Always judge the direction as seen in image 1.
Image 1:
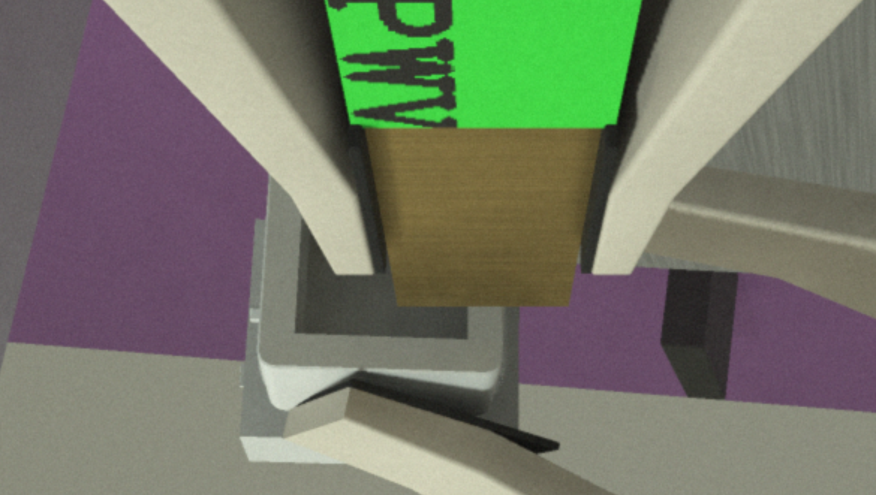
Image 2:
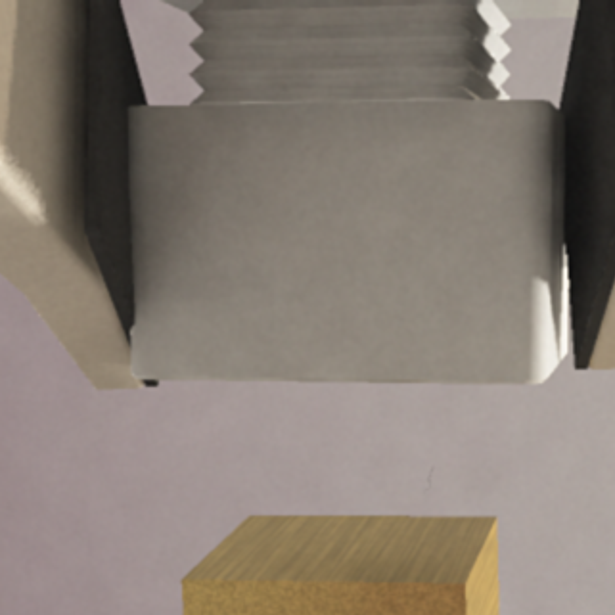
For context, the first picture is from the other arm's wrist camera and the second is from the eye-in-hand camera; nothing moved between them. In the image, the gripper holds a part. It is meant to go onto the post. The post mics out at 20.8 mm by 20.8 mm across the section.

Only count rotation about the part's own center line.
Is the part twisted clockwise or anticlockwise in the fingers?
Anticlockwise
